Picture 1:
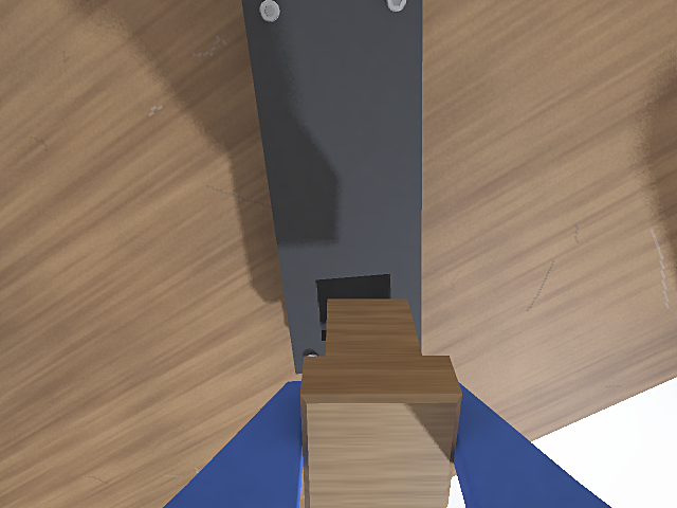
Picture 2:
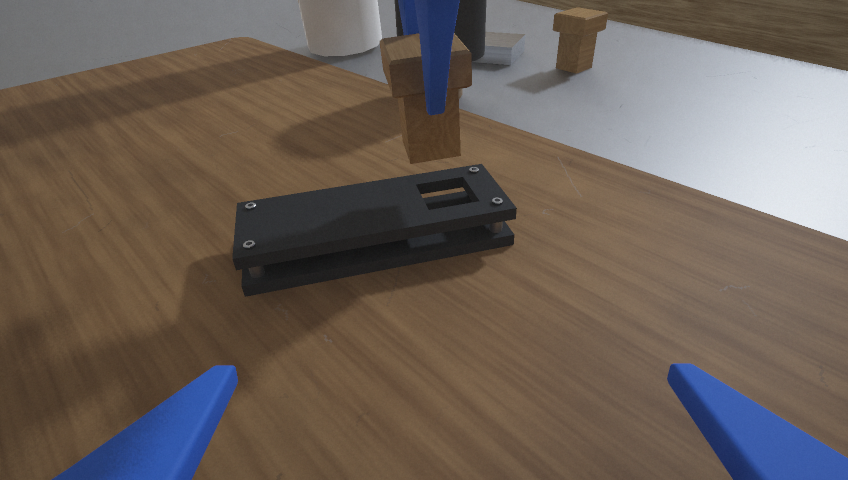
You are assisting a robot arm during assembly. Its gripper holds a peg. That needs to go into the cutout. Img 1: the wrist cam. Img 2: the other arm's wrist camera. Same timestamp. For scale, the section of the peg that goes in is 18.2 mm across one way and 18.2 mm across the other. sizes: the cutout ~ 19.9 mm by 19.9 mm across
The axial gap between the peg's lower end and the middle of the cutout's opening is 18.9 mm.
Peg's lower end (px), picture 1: [366, 332]
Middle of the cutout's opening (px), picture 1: [354, 308]
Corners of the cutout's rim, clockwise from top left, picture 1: [315, 279], [390, 273], [392, 335], [321, 340]
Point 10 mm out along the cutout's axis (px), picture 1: [357, 330]
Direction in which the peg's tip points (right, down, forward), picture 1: [-0.01, -0.41, 0.91]
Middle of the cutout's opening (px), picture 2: [446, 192]
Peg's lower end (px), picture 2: [430, 148]
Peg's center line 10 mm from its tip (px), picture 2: [428, 123]
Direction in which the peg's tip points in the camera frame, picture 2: [0.08, 0.78, 0.61]
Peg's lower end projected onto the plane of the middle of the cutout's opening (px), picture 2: [432, 192]
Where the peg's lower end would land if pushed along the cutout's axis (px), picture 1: [360, 290]

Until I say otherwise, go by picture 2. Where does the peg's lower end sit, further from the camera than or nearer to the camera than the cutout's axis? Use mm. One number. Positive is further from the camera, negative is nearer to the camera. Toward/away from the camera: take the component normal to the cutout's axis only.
0.2

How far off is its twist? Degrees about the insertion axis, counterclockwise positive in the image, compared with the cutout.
-4

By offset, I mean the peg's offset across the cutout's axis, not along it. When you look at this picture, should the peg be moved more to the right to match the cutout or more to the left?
right

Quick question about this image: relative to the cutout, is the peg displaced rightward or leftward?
It's displaced leftward.

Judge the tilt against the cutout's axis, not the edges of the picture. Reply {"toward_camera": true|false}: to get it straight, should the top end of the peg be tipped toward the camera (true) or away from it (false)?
{"toward_camera": false}

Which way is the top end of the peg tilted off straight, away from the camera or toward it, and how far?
Toward the camera, 2 degrees

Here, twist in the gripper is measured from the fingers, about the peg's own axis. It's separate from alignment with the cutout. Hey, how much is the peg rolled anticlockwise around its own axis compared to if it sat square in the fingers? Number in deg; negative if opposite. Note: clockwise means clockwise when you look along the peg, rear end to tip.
0

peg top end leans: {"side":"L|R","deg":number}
{"side":"L","deg":2}

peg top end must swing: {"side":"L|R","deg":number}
{"side":"R","deg":2}

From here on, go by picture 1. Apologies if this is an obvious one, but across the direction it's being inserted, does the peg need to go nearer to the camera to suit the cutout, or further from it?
further

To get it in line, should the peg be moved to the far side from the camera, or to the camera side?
To the far side from the camera, 5.3 mm.
